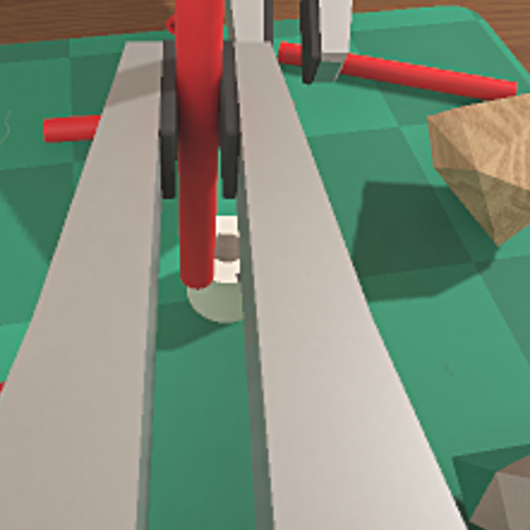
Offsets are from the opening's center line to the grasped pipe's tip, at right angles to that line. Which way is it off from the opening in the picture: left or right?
Left
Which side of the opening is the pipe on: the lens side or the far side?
the lens side
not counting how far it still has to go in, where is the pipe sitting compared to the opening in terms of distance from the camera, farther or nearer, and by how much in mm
nearer, 10.6 mm
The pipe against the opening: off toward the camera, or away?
toward the camera
